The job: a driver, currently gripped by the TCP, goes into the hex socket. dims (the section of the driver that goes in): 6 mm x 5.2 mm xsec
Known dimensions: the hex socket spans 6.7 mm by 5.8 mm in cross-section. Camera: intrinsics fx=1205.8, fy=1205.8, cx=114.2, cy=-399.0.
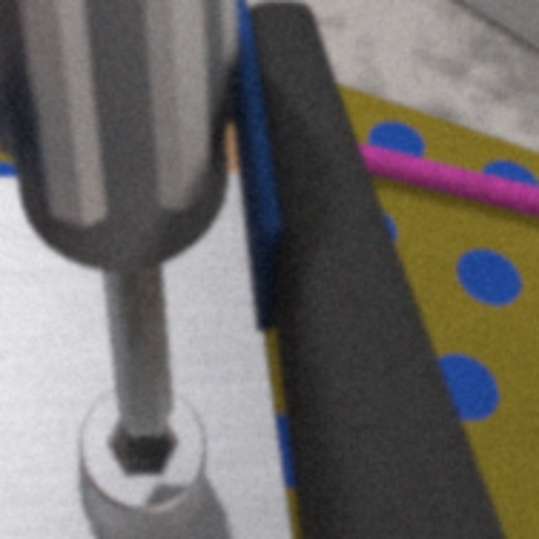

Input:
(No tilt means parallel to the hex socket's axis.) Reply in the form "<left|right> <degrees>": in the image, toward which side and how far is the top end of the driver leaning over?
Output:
left 4
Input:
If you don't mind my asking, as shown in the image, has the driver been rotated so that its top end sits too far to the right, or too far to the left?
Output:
Its top end sits 4° too far to the left.
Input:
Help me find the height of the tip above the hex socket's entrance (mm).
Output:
6.7
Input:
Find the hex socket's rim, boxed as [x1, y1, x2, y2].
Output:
[113, 414, 172, 470]
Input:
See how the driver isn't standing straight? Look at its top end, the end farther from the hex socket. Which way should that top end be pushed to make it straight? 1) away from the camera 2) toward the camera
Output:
1
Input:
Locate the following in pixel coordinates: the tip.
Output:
(146, 411)
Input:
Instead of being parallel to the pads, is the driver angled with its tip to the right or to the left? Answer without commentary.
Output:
Right
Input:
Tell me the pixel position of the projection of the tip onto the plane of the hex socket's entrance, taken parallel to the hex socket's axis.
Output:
(145, 453)
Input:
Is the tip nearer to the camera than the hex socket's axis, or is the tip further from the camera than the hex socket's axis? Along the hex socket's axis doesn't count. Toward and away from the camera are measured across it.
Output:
Nearer
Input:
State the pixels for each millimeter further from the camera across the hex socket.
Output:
9.5
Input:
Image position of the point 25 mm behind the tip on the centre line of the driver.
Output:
(131, 256)
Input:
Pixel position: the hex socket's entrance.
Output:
(142, 442)
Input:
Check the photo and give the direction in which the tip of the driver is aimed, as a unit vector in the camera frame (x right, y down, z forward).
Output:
[0.07, 0.89, 0.44]
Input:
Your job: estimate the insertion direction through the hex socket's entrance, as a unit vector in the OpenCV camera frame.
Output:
[0.00, 0.92, 0.38]
